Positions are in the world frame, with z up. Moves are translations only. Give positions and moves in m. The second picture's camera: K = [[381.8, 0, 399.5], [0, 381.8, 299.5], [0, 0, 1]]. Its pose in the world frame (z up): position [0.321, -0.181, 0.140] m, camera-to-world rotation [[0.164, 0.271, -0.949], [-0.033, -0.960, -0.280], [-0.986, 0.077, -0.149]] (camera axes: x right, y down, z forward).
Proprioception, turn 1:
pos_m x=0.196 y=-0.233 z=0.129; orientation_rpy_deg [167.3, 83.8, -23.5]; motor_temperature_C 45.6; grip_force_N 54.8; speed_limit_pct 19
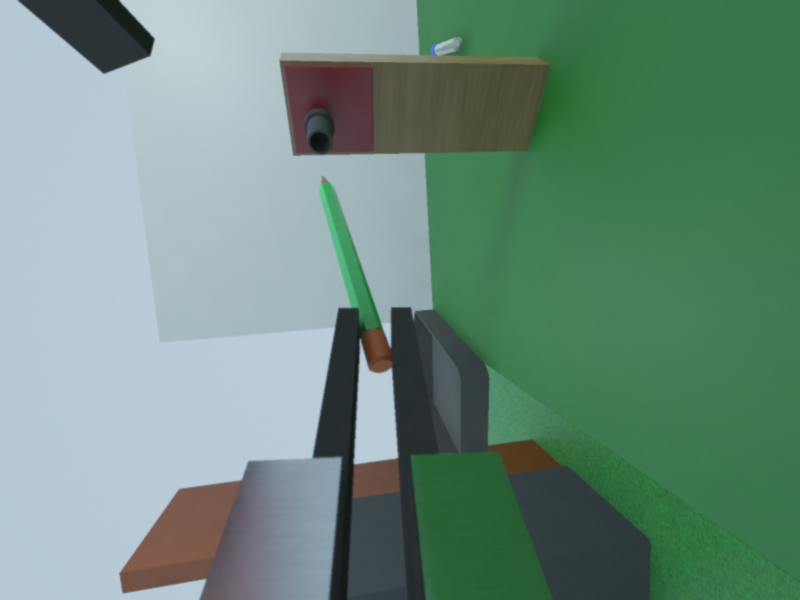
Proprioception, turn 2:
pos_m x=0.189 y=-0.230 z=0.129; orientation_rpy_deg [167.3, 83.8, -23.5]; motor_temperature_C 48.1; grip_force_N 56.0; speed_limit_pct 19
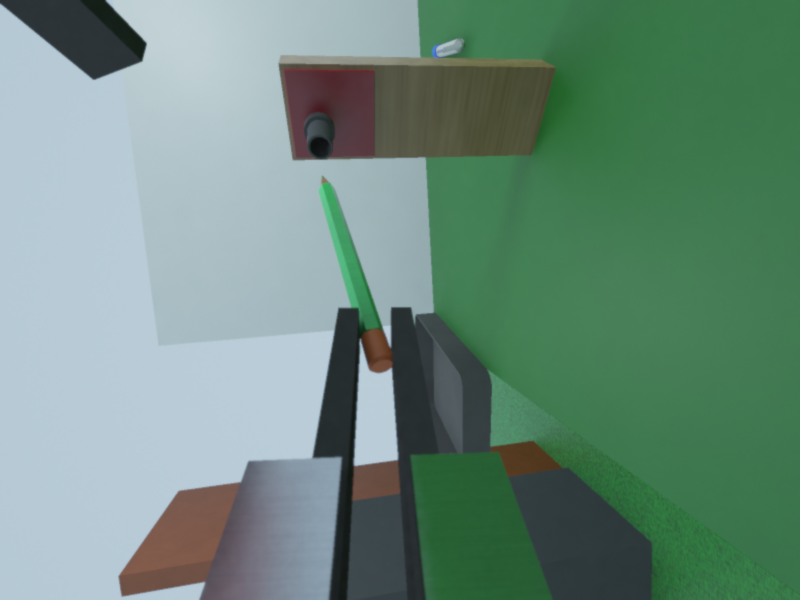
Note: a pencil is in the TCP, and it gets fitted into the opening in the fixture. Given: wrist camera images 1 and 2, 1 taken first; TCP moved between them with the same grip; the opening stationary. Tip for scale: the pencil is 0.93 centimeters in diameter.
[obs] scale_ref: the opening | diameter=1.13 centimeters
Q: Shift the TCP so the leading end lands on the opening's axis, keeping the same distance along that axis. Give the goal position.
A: x=0.196 y=-0.215 z=0.129
